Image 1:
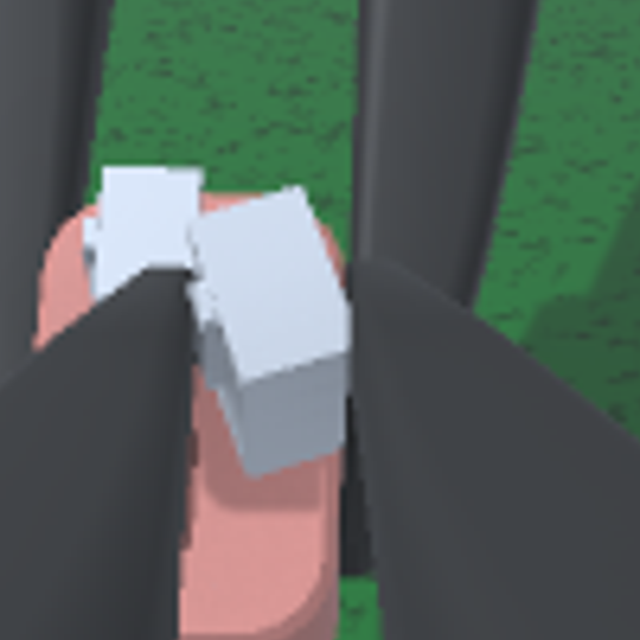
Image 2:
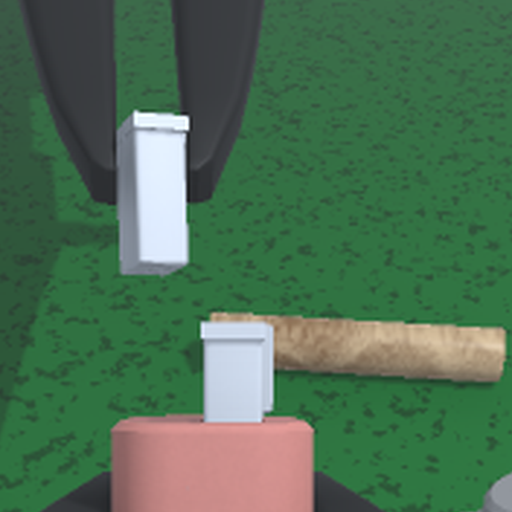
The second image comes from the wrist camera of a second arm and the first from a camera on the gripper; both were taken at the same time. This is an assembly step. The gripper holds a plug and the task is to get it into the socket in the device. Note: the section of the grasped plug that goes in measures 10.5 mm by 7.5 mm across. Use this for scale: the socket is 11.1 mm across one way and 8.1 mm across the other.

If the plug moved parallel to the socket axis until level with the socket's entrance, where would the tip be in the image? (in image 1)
(283, 512)
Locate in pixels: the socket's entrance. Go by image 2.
(230, 417)
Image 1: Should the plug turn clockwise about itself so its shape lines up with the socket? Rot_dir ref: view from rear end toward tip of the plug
yes
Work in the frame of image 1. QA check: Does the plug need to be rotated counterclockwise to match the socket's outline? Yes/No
No
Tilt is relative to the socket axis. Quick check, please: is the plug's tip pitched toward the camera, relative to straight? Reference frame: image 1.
No
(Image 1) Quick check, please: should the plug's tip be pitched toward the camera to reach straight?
Yes
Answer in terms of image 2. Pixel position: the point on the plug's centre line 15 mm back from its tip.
(150, 166)
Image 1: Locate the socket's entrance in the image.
(146, 487)
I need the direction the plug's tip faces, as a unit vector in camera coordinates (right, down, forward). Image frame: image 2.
[0.03, 1.00, 0.06]
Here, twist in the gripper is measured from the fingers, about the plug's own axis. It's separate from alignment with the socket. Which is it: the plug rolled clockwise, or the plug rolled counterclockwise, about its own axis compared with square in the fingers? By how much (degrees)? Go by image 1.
16.8° counterclockwise
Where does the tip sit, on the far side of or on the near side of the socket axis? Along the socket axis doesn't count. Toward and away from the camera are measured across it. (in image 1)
near side
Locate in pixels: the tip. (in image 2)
(153, 269)
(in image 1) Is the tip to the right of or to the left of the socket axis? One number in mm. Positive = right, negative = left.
10.7
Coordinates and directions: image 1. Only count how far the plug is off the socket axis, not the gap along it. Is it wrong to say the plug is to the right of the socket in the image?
No
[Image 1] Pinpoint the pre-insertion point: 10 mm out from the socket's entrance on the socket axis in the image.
(135, 437)
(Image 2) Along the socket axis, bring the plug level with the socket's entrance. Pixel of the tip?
(154, 417)
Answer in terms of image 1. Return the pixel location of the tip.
(273, 400)
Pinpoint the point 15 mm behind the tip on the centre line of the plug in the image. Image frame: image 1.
(272, 317)
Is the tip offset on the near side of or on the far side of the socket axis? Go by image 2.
far side
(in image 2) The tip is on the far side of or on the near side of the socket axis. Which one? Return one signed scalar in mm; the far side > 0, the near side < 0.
2.1
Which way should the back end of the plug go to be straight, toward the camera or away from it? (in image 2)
Toward the camera, by 2.9°.
